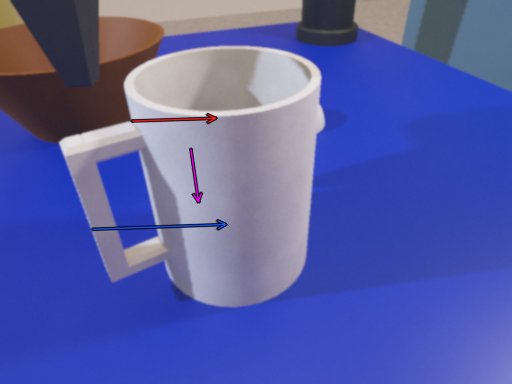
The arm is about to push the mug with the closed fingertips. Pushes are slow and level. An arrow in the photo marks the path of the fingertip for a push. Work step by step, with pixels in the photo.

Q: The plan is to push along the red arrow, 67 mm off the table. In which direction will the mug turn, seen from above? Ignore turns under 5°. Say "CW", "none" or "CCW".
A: Center of mass: [220, 190]
Path: [132, 120] to [215, 118]
Looking along the push, its line passes 34 mm left of the center of mass.
Pushing on the left turns it clockwise.
Answer: CW
